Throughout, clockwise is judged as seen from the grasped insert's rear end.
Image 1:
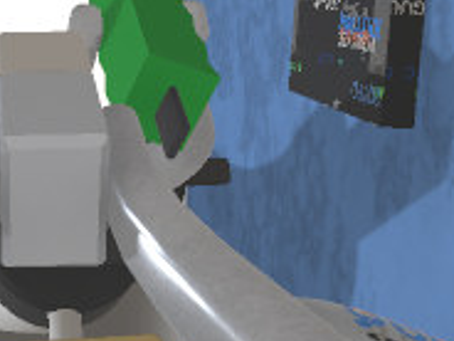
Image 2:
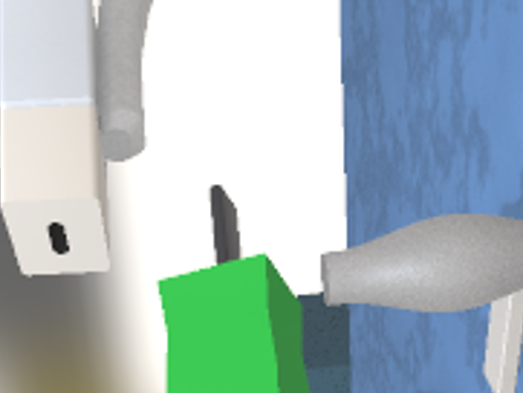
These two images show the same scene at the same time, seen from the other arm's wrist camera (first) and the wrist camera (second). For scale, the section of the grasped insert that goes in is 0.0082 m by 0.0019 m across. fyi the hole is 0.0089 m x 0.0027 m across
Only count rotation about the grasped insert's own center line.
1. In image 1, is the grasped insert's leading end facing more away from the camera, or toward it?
Toward
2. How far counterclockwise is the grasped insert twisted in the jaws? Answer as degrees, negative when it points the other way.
21
